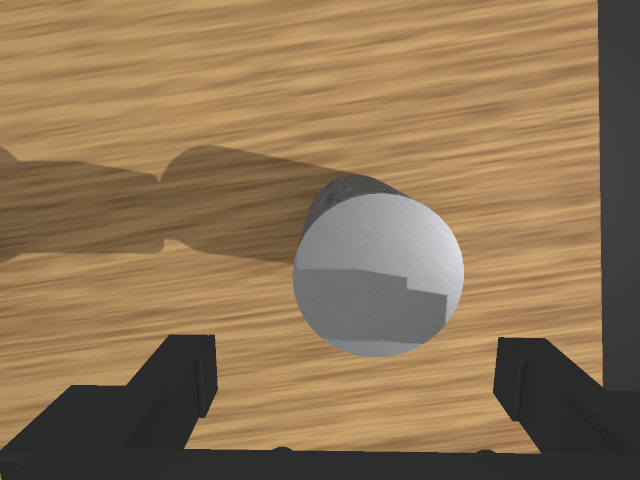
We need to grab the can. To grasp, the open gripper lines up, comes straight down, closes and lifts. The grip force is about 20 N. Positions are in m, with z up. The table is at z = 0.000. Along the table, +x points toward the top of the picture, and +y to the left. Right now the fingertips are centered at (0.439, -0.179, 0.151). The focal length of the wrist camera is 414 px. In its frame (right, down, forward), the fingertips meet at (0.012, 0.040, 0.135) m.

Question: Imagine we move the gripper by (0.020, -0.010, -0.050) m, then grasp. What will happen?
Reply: It's held firmly, and lifts cleanly.

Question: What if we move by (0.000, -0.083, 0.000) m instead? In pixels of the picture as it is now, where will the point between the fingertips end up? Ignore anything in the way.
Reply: (610, 365)

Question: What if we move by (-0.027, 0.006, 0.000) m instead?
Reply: (336, 436)

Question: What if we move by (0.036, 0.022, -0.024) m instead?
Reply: (292, 241)

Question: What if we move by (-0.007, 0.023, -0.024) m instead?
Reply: (292, 349)

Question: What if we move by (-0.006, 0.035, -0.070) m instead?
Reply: (274, 303)

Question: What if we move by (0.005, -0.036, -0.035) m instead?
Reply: (437, 308)

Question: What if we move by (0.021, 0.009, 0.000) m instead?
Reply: (329, 303)

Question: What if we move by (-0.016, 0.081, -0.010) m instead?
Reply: (128, 389)
